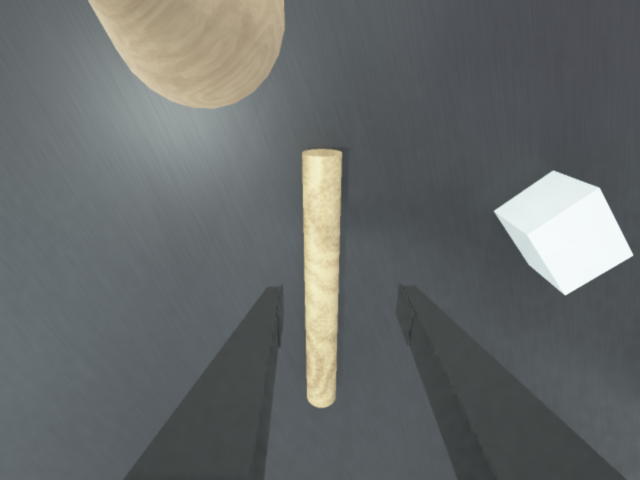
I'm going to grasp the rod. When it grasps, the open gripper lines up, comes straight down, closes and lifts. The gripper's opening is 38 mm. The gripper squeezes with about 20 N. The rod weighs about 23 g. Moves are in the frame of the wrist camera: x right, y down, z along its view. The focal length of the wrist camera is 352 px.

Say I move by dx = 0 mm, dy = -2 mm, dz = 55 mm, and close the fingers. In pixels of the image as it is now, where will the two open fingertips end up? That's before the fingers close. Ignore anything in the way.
(295, 277) and (373, 276)

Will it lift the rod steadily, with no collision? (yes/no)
no

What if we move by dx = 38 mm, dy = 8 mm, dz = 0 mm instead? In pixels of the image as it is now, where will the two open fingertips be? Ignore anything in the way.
(397, 324) and (510, 322)

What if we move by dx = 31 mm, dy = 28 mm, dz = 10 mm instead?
(371, 373) and (475, 371)

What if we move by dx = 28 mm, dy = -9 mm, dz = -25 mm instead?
(382, 283) and (525, 281)
